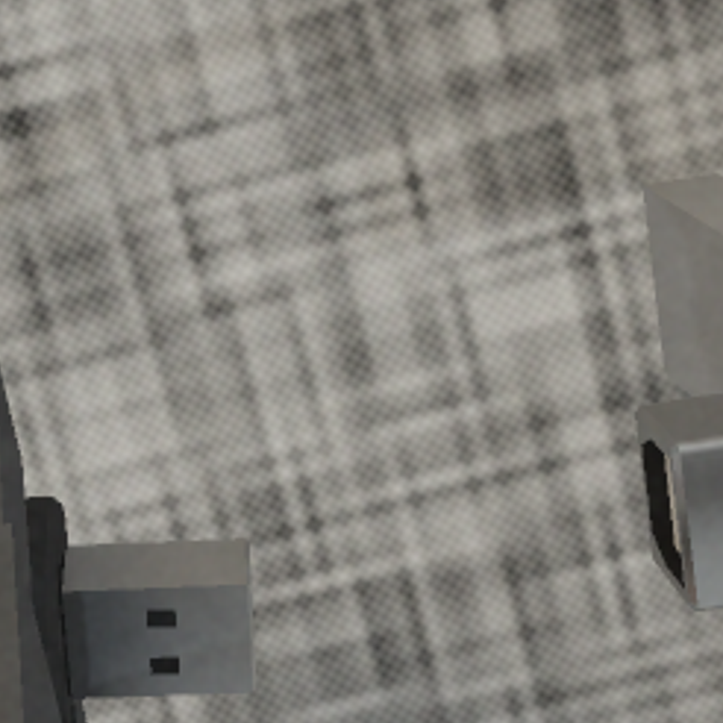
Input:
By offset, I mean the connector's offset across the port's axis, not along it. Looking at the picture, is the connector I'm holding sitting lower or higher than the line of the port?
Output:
lower

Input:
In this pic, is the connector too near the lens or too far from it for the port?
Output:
Too far

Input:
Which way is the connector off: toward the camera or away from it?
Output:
Away from the camera, 2.1 mm.

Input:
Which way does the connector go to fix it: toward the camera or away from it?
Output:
Toward the camera, 2.1 mm.

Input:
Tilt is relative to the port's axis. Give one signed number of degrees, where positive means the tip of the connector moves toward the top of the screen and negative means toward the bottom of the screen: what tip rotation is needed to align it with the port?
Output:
6
